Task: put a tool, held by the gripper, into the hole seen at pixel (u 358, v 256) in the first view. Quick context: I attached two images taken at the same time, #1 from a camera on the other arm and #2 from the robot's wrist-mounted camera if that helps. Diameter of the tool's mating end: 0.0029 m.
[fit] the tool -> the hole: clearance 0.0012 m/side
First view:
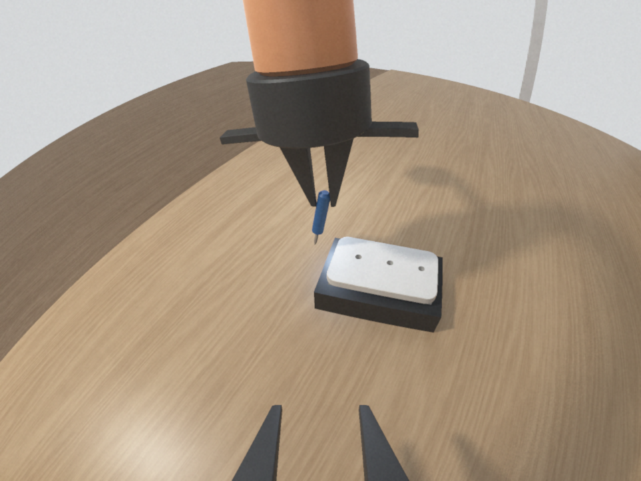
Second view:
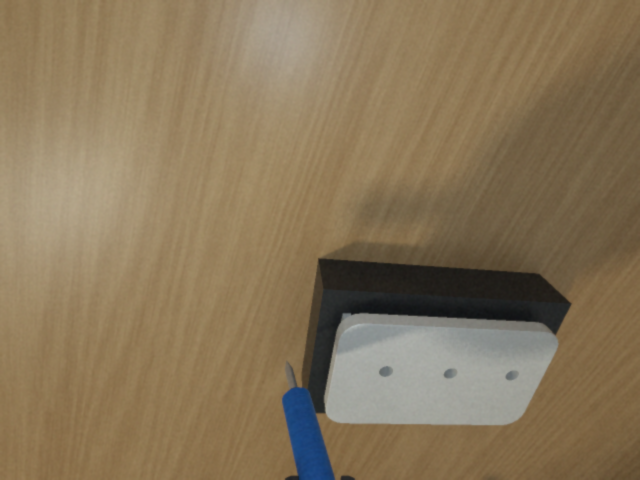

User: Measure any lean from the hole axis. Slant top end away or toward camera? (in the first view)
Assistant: away

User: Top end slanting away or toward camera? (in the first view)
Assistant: toward

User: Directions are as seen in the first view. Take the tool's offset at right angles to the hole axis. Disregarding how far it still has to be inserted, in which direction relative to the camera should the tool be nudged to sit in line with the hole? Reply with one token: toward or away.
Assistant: toward

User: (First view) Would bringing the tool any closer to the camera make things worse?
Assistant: No

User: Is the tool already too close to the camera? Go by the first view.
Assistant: No

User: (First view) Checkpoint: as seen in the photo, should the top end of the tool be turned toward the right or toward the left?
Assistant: left

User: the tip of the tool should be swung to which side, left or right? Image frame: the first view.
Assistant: right

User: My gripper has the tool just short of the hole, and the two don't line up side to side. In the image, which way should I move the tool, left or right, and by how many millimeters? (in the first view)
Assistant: Right, 35.3 mm

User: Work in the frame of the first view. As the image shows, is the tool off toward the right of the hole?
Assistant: No
